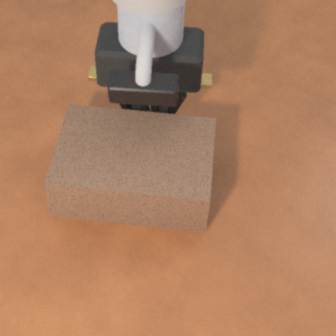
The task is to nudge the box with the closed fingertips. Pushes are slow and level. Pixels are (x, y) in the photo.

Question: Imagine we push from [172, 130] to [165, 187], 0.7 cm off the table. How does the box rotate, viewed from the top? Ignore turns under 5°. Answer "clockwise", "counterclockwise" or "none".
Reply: clockwise
